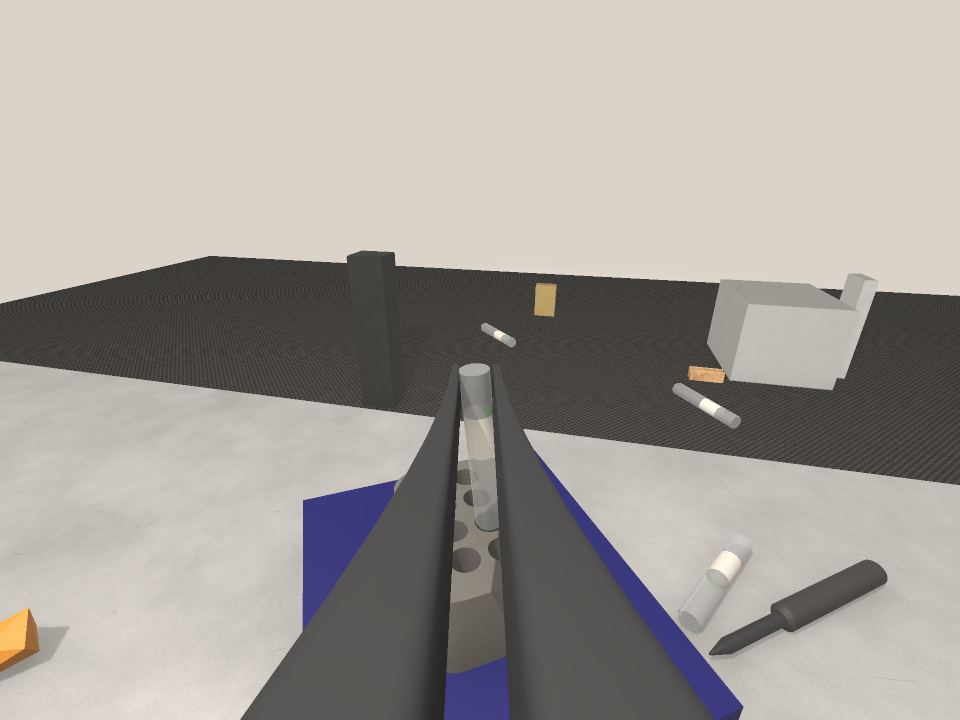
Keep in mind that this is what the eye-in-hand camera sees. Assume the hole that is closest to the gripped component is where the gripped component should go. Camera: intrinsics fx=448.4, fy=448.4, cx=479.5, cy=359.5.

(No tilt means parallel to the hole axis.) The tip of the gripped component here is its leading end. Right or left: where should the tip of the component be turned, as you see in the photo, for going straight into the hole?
left
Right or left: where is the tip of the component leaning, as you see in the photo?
right
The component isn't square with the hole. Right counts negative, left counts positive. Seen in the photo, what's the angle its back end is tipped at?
5°
